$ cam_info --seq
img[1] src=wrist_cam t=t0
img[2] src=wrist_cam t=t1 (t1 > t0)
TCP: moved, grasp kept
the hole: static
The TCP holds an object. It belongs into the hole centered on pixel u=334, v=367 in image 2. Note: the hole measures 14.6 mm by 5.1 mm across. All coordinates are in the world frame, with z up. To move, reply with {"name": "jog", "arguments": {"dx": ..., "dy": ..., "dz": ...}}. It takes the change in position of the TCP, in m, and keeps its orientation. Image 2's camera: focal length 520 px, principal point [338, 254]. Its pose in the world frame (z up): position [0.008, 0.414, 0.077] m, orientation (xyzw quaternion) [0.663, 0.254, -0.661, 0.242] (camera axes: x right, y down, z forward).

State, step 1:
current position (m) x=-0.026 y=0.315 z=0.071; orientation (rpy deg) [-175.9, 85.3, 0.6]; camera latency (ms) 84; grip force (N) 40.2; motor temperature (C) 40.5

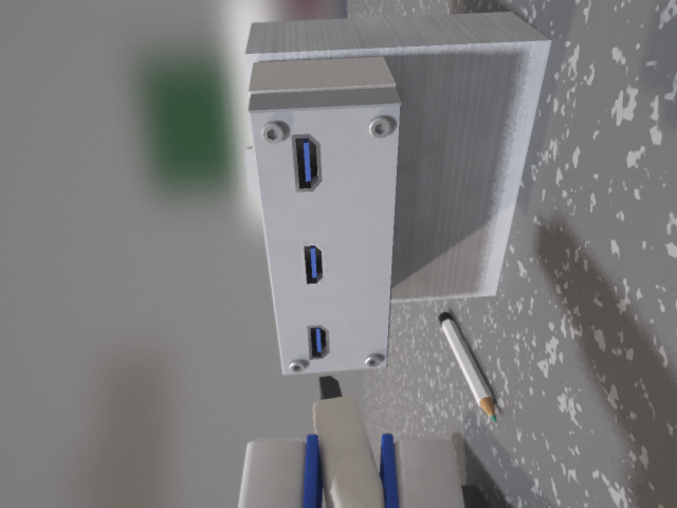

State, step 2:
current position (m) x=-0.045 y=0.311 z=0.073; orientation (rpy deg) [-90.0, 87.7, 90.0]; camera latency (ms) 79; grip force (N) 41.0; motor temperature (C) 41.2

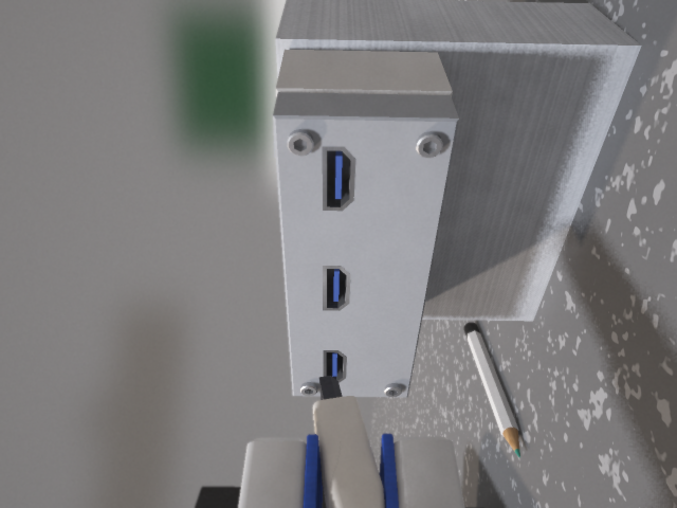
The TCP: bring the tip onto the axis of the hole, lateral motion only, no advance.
{"name": "jog", "arguments": {"dx": 0.000, "dy": -0.022, "dz": -0.001}}
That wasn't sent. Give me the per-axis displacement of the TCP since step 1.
x=-0.019 y=-0.004 z=0.002
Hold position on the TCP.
{"name": "jog", "arguments": {"dx": 0.000, "dy": 0.000, "dz": 0.000}}
